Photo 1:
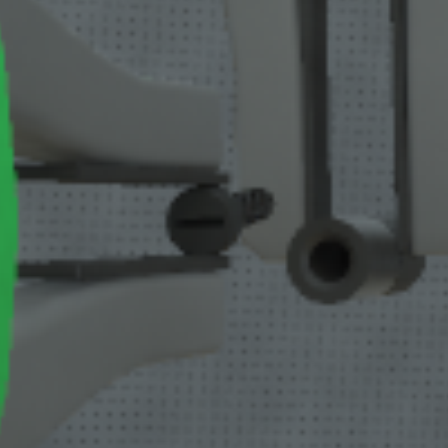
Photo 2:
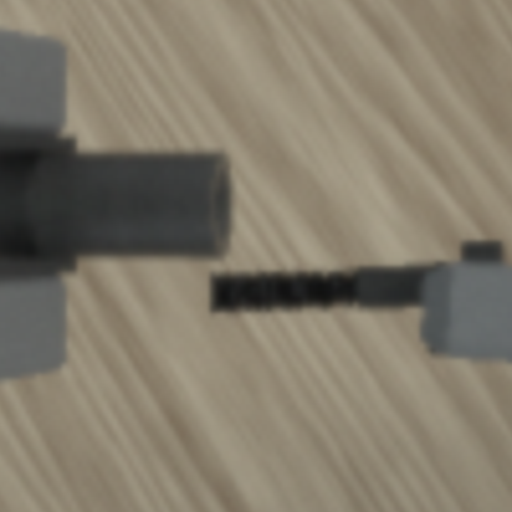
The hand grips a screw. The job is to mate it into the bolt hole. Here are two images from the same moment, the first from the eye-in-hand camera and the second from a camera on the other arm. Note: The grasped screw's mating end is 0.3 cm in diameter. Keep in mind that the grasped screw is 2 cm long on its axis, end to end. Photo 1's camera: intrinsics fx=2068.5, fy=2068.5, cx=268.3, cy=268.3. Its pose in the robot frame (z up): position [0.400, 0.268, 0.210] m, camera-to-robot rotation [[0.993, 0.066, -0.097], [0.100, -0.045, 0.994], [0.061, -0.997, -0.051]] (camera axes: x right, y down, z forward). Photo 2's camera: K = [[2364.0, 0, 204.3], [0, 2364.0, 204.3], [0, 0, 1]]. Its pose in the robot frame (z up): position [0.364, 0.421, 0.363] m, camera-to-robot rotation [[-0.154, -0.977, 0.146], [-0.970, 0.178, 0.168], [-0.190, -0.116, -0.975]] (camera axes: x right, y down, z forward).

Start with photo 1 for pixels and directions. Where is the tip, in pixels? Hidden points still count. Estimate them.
[258, 203]

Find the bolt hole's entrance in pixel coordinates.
[327, 261]

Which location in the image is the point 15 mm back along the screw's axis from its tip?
[214, 218]

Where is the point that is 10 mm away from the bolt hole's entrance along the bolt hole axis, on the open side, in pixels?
[297, 263]

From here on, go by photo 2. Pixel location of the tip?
[211, 293]

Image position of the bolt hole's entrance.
[223, 205]

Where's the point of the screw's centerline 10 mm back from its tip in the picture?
[359, 288]

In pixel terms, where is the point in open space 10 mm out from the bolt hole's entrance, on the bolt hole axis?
[365, 206]

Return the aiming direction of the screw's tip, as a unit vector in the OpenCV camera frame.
[-0.99, 0.04, 0.12]

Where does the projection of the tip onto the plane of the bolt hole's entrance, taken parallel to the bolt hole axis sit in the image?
[207, 293]

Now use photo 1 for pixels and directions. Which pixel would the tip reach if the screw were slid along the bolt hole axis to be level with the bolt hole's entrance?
[259, 203]

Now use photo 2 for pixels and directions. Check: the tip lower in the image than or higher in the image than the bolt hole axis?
Lower

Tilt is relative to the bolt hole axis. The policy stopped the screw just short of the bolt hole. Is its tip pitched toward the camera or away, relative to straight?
Its tip is pitched toward the camera.

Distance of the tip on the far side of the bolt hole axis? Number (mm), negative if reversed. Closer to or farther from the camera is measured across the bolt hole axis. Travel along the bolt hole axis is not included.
-5.2

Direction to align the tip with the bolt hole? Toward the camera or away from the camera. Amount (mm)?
Away, 5.2 mm

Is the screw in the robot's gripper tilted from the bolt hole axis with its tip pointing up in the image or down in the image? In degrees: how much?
Down, 2.6°

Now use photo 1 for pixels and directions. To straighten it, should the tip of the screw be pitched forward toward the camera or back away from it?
The tip should be pitched forward toward the camera.

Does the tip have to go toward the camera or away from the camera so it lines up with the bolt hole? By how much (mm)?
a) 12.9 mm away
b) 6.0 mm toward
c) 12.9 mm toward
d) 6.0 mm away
b

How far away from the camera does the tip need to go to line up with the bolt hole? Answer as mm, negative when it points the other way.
-6.0

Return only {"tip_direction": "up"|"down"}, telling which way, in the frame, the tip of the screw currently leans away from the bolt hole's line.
{"tip_direction": "up"}

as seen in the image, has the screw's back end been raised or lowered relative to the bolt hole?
it's been lowered.

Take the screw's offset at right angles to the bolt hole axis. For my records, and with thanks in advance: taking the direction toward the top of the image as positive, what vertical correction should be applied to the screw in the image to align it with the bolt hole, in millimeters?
-5.2 mm
